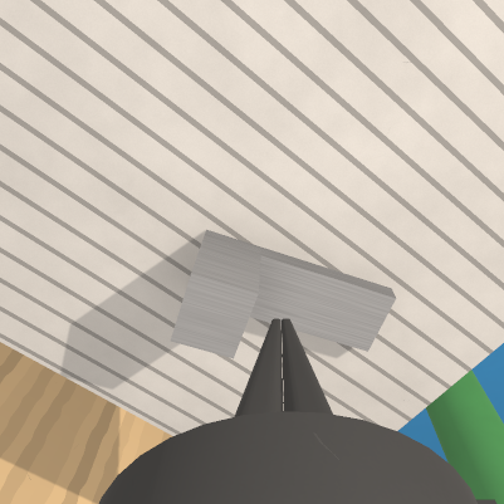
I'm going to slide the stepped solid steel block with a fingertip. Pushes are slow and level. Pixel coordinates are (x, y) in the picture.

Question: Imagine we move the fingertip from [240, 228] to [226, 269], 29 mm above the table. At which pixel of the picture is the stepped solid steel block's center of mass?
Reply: [255, 294]

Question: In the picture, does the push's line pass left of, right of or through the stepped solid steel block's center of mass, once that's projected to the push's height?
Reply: Left of it

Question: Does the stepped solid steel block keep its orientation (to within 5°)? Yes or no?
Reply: No
